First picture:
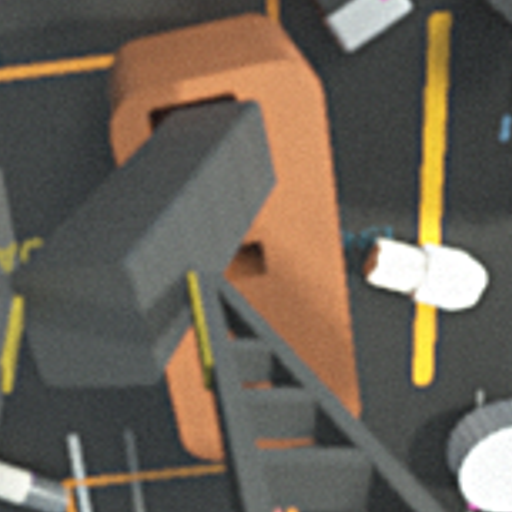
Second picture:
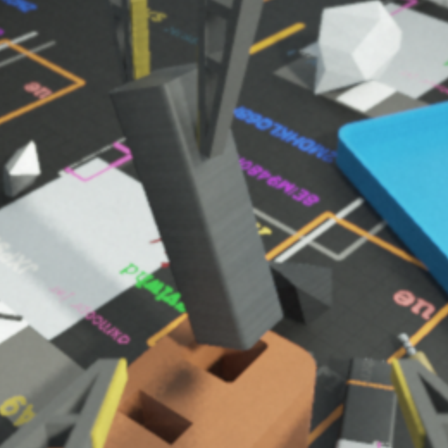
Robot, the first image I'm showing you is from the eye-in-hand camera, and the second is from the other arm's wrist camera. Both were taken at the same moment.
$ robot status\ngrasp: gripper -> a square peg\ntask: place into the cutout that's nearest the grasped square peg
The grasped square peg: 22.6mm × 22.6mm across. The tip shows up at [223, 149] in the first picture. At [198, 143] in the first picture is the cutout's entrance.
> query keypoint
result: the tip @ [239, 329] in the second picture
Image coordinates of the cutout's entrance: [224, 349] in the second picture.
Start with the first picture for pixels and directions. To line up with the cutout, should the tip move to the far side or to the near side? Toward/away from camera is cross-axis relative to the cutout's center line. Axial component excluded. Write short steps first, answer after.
The first picture: tip at [223, 149], cutout at [198, 143]
The second picture: tip at [239, 329], cutout at [224, 349]
Let g be the gap along the axis, d the offset away from the first picture's camera, and s the offset to the right in the first picture
s ≈ 5.3 mm
In the first picture it looks 3.2 mm out along the axis: 0.38 g + 0.92 d - 0.03 s = 3.2
In the second picture it looks 6.7 mm out along the axis: 0.68 g - 0.62 d - 0.4 s = 6.7
Solving: g = 11.8 mm, d = -1.2 mm
=> Far side

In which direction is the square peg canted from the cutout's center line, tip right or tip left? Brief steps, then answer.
Tip at [223, 149]
50 mm back along its center line: [152, 241]
If it were straight, that would be at [257, 247]
The difference has a component of 98.5 px left
At about 5.21 px/mm, that's 98.5 / 5.21 = 18.9 mm
Its tail end leans asin(18.9 / 50) = 22° that way, so its tip points right
=> Right

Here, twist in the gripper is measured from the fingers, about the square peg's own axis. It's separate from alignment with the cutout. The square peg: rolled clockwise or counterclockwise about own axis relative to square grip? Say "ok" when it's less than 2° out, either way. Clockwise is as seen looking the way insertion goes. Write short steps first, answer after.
Across its tip, its midline runs from [213, 104] to [233, 193]
Square in the fingers, that would run from [226, 104] to [220, 192]
So it's rolled about 17° counterclockwise
=> Counterclockwise

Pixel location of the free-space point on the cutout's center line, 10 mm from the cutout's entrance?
[202, 158]

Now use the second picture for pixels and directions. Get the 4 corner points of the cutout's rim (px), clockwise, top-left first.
[177, 354], [219, 316], [271, 344], [230, 385]

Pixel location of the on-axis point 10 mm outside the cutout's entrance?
[224, 329]

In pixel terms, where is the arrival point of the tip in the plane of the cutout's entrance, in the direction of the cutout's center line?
[239, 353]

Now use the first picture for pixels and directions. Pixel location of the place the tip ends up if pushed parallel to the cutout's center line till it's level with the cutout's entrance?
[217, 131]

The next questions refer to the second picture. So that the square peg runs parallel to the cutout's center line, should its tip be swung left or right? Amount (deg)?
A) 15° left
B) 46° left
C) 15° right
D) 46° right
A

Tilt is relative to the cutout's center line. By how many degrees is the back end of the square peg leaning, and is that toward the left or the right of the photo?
15°, toward the left.

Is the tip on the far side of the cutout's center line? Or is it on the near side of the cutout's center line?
Near side

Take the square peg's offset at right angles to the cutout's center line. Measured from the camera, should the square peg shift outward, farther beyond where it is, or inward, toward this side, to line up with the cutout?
Outward

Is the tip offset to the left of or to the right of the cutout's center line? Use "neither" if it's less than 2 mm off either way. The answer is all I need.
Right

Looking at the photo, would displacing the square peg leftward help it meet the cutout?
Yes
